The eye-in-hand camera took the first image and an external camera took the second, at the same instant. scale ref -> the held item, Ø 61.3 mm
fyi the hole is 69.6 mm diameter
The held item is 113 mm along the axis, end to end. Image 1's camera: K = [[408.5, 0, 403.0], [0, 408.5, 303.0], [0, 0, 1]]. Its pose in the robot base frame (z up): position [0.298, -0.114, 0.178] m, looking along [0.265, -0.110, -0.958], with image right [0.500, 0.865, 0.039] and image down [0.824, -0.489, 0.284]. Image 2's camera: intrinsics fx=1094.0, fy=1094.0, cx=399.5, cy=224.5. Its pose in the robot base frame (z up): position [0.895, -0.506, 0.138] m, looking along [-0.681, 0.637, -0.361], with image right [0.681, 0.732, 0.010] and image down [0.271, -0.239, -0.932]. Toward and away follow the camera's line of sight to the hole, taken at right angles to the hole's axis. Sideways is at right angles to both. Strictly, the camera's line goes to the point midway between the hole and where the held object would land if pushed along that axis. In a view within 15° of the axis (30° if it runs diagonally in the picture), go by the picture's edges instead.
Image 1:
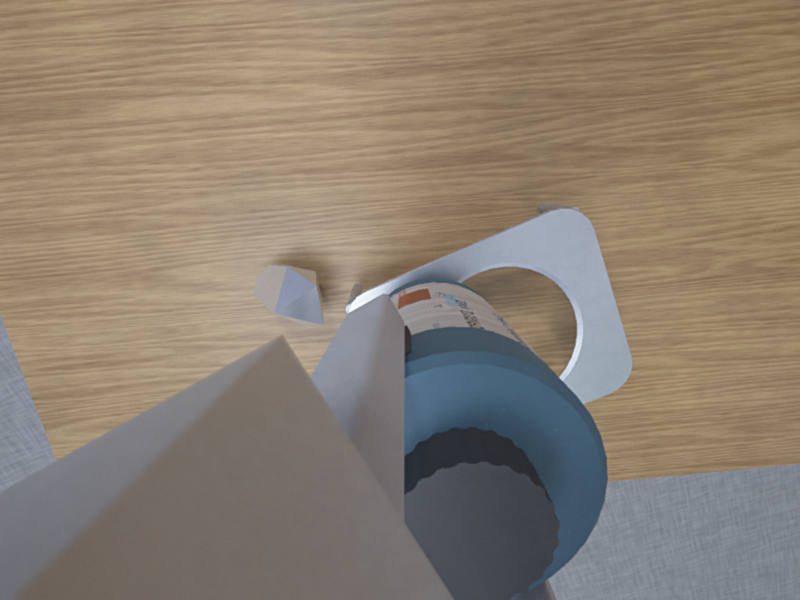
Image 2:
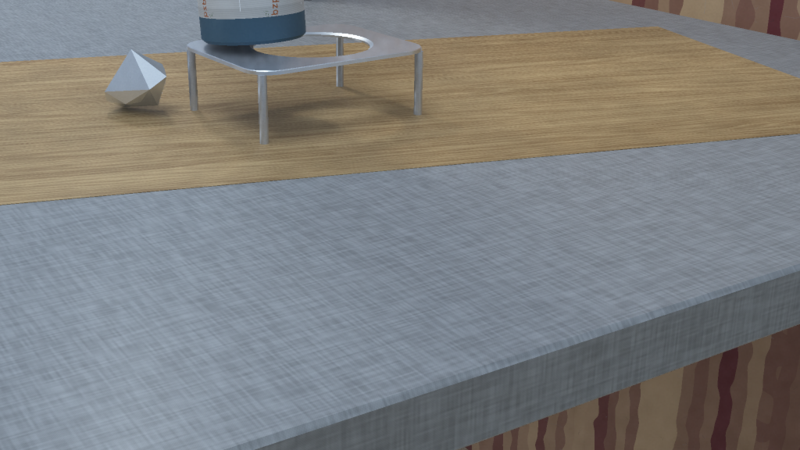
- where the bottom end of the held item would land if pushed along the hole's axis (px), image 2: [254, 46]
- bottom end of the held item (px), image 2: [254, 38]
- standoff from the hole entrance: 4.6 mm
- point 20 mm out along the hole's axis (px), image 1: [517, 358]

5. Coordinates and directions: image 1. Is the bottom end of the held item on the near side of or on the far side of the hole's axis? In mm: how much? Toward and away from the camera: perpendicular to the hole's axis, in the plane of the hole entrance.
16.2 mm to the near side

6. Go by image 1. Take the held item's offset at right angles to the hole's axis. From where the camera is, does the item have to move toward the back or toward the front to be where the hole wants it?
back
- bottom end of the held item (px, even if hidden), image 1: [432, 344]
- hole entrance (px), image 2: [311, 44]
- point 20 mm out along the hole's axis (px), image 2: [311, 10]
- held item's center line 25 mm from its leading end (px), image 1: [437, 364]
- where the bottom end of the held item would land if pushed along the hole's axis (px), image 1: [431, 340]

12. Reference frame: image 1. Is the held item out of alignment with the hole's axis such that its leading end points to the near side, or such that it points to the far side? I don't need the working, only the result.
far side

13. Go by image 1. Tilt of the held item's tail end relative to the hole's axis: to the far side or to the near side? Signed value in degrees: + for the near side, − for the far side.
5

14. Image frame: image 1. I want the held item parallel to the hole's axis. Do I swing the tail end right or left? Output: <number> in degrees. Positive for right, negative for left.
0
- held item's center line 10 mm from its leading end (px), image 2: [252, 21]
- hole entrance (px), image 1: [504, 340]

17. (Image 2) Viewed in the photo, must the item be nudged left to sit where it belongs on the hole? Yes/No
No

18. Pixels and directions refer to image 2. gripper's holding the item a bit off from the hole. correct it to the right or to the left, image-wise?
to the right
